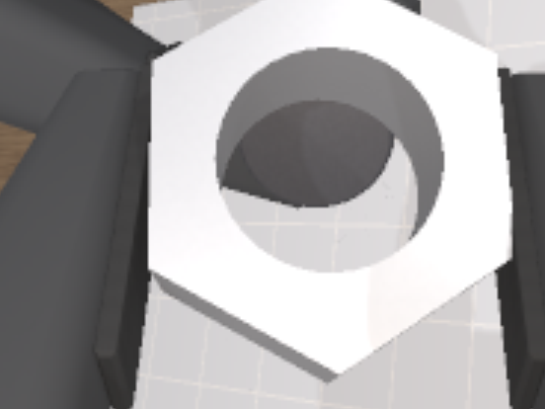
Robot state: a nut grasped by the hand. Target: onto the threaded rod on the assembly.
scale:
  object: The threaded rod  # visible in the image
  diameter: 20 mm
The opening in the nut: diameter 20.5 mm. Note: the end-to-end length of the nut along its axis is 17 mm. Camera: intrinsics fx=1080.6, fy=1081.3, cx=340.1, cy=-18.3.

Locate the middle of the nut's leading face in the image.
(320, 194)

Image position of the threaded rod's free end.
(314, 134)

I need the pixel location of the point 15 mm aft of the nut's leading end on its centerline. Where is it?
(329, 160)

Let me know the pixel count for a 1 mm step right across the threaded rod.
8.3

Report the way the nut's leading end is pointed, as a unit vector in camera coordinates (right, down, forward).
[-0.07, 0.39, 0.92]

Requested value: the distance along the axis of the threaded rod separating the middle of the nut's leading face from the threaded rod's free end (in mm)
18 mm

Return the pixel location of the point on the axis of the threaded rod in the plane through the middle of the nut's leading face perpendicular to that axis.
(303, 190)

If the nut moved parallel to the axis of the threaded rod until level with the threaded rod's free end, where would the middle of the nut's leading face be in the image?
(329, 137)

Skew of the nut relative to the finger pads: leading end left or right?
left

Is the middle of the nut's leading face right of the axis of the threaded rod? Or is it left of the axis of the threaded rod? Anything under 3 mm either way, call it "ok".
ok

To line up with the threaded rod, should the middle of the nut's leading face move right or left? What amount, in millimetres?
left, 2 mm

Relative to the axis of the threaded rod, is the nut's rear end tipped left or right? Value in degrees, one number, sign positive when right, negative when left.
0

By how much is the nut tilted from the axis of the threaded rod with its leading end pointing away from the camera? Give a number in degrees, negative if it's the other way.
+34

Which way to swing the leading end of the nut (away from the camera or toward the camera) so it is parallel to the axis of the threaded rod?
toward

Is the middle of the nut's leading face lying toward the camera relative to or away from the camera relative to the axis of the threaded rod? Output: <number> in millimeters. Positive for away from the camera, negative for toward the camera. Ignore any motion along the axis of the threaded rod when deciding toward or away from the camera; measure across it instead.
0
